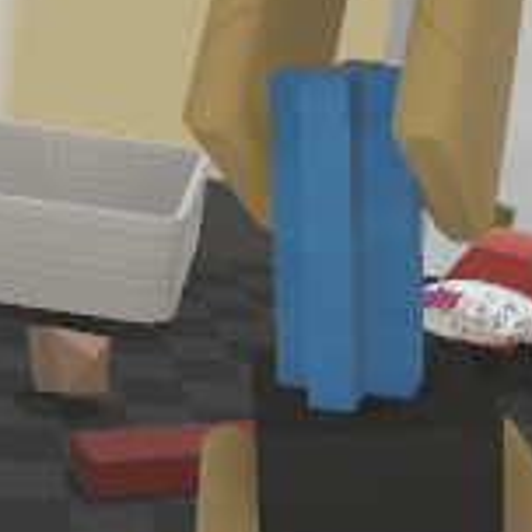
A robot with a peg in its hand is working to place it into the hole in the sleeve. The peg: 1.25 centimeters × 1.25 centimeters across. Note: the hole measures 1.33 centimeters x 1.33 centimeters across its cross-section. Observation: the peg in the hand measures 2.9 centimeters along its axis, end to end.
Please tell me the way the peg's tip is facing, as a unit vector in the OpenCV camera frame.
[0.04, 0.97, 0.23]

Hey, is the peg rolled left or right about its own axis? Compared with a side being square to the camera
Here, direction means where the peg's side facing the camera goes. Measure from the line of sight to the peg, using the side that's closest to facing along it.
left

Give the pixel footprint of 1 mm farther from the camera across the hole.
4.2

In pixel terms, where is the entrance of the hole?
x=367, y=384

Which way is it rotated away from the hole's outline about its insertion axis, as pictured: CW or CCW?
CW

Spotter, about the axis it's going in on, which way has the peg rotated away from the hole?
Clockwise

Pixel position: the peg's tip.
x=350, y=386

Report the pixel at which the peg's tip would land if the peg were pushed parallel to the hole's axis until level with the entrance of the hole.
x=350, y=388

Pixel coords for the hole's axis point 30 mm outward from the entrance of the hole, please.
x=361, y=58
